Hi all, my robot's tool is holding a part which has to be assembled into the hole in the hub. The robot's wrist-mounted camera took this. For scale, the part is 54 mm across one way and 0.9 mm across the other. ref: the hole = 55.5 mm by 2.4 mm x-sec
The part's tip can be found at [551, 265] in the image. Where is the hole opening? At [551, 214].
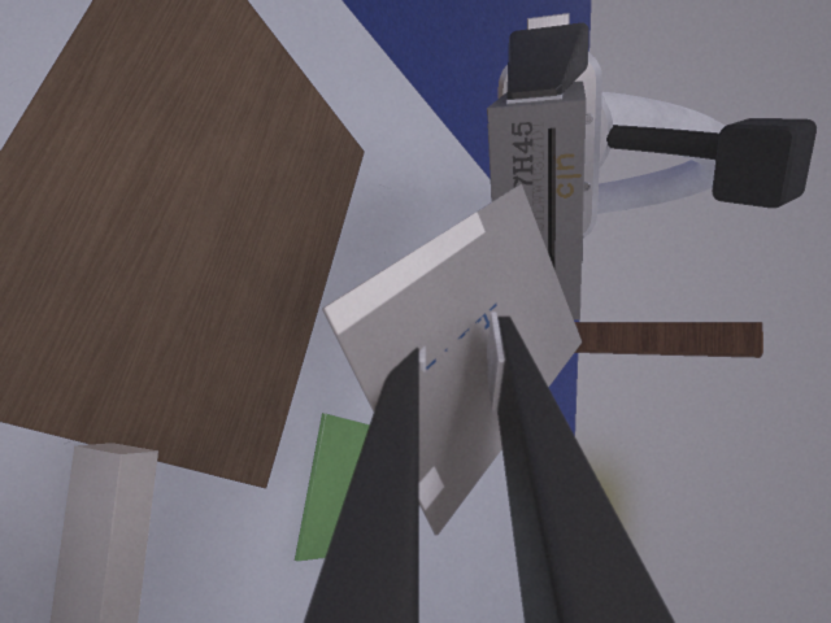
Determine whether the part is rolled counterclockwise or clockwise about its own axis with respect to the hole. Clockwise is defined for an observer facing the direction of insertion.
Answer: counterclockwise
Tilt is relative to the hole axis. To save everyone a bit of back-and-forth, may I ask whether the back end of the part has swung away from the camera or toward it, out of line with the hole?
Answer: Away
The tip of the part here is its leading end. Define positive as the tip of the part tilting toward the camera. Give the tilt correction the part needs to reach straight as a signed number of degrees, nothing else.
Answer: -4
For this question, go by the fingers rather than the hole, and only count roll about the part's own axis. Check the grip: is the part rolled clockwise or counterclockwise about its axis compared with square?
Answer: counterclockwise
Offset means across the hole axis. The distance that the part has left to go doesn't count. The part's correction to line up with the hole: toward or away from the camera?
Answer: Toward
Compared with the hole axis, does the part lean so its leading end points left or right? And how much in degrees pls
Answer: 20 degrees right
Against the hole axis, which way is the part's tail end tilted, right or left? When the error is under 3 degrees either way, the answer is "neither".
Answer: left
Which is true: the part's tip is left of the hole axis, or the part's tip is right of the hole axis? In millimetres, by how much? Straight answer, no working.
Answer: 1.9 mm right
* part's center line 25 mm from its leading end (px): [516, 299]
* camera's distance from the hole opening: 18.9 cm
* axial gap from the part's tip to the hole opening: 20.0 mm
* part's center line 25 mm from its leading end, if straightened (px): [548, 299]
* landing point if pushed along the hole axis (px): [554, 244]
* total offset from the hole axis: 10.6 mm
